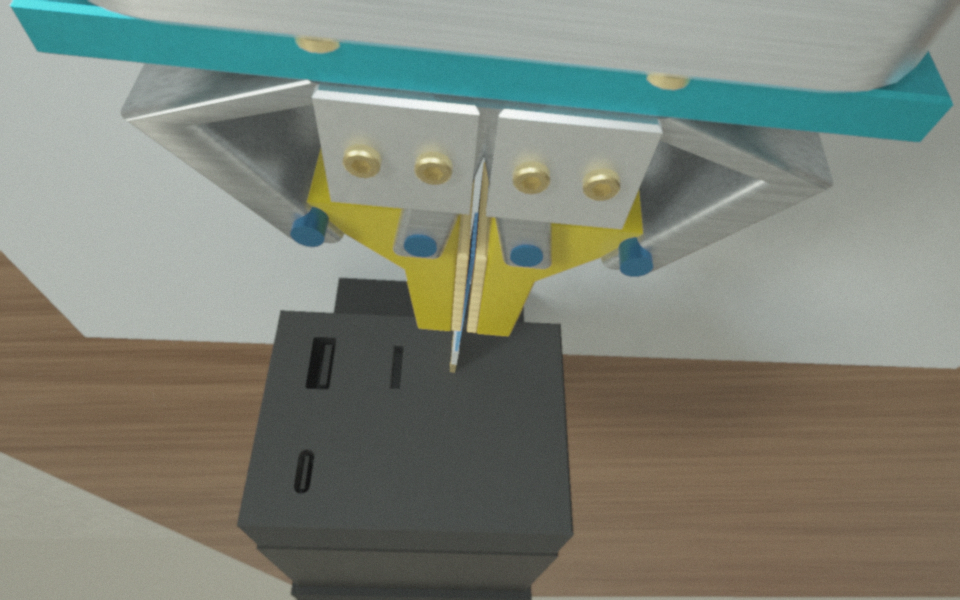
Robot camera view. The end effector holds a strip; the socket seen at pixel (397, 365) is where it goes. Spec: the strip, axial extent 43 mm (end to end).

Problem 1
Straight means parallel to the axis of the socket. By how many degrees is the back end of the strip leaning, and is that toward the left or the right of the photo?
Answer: 2.2°, toward the right.
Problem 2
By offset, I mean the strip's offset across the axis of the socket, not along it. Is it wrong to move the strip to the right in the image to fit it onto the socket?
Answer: Yes
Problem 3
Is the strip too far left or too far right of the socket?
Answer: right
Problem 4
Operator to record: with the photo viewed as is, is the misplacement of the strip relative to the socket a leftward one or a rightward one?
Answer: Rightward
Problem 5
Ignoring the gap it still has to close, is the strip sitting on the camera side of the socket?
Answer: No
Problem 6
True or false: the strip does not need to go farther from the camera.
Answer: True
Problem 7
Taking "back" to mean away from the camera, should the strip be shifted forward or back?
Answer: forward
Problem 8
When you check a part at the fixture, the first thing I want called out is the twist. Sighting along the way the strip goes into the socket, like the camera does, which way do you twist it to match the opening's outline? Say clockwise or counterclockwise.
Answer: counterclockwise
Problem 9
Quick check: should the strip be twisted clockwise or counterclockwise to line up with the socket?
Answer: counterclockwise
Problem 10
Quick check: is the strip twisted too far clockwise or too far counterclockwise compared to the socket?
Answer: clockwise
